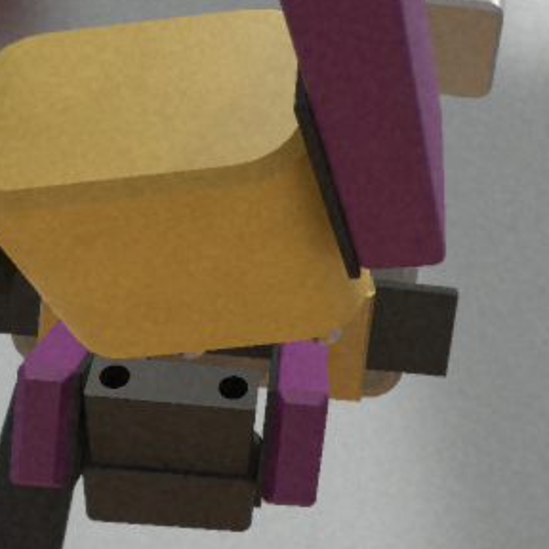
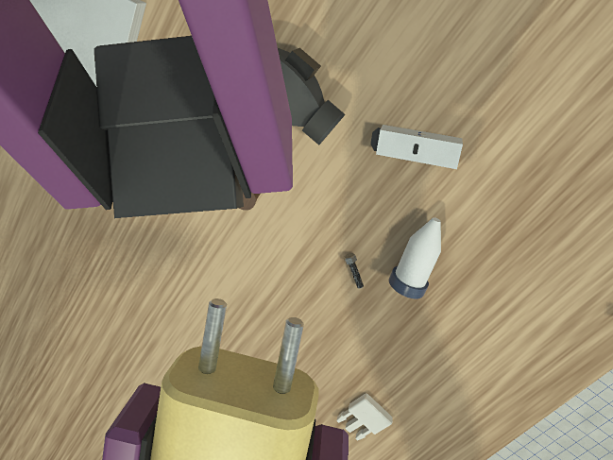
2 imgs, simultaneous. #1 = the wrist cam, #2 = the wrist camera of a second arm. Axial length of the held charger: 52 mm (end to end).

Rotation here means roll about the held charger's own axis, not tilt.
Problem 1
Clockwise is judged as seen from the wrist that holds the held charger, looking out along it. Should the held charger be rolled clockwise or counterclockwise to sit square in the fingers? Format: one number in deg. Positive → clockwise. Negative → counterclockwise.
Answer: 3

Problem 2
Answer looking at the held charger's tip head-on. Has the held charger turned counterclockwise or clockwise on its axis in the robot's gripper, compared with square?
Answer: Clockwise
